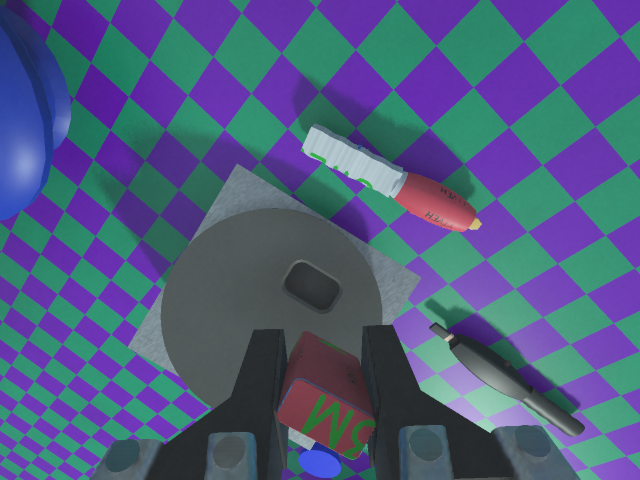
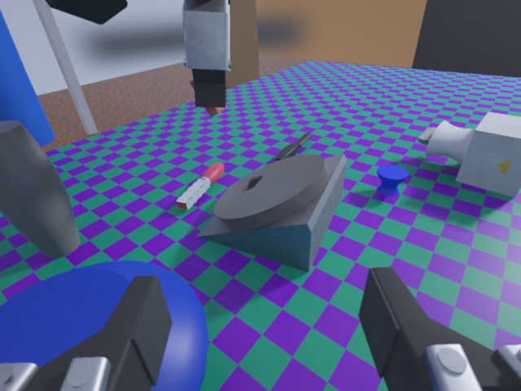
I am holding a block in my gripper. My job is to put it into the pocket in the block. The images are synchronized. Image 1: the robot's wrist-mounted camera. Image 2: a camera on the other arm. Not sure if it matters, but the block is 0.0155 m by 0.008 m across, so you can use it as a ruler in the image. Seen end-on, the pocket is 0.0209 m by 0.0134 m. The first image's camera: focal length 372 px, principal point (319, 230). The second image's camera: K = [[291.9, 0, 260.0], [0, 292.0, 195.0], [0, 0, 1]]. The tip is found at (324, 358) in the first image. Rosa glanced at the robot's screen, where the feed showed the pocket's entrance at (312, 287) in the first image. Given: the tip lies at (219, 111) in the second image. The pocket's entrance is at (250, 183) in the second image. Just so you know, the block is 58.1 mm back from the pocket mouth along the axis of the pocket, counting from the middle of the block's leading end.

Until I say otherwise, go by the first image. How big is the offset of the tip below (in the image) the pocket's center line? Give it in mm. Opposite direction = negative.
3
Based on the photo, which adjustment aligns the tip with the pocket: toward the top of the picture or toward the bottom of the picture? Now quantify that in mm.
3 mm up
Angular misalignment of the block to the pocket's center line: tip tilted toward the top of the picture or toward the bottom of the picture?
down
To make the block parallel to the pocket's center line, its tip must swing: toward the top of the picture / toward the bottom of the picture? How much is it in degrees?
3.4° up
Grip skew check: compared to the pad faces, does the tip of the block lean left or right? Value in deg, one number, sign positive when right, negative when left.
0.3
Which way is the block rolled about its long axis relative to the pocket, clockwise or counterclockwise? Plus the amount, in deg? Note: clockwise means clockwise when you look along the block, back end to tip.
3.3° counterclockwise
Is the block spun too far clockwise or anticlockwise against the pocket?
anticlockwise
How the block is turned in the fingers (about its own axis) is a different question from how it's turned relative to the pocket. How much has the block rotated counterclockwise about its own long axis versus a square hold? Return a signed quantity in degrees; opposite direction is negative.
-30.5
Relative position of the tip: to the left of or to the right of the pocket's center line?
right
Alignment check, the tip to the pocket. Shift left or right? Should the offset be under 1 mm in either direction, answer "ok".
left
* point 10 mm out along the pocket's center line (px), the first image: (312, 293)
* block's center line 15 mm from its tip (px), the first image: (325, 387)
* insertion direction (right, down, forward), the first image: [-0.02, -0.09, 1.00]
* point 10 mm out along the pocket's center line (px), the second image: (245, 172)
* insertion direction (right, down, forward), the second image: [0.42, 0.84, 0.35]
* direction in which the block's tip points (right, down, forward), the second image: [0.47, 0.80, 0.37]
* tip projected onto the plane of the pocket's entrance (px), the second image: (254, 181)
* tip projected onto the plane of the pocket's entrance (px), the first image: (318, 294)
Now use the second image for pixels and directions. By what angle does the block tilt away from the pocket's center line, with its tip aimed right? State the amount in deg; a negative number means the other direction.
3.6
